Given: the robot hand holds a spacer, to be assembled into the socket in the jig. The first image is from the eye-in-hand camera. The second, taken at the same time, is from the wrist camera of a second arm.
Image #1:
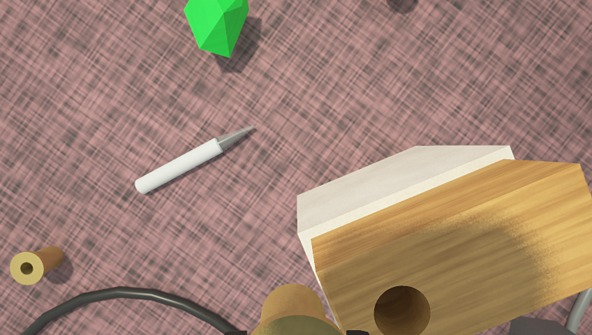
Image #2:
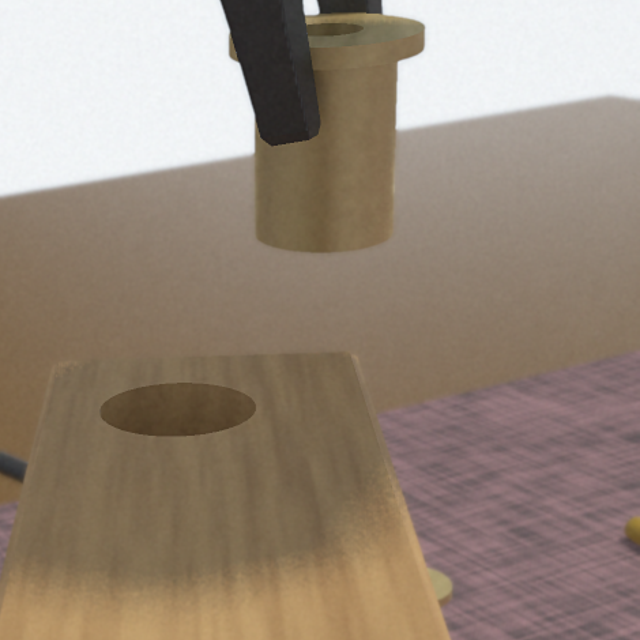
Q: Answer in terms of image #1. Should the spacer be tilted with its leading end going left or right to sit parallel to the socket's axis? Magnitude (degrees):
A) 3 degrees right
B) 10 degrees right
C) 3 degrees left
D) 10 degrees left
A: A
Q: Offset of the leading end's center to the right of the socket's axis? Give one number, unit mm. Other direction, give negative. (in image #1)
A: -23.9
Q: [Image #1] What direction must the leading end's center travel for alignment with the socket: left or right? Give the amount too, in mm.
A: 23.9 mm right
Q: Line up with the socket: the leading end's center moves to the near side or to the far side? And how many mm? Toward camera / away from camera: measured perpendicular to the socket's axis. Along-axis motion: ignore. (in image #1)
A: 12.6 mm to the far side
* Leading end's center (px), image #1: (292, 314)
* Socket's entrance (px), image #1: (402, 313)
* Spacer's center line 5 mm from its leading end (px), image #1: (293, 325)
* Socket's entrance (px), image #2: (177, 408)
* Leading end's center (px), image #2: (323, 232)
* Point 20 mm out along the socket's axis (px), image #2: (170, 187)
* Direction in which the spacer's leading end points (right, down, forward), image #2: [0.07, 0.92, 0.39]
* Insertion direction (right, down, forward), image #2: [0.07, 0.94, 0.35]
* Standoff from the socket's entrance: 9.8 mm
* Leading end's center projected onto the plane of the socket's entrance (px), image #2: (323, 327)
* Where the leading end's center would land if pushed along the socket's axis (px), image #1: (293, 294)
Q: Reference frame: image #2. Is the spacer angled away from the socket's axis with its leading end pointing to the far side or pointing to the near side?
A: Far side
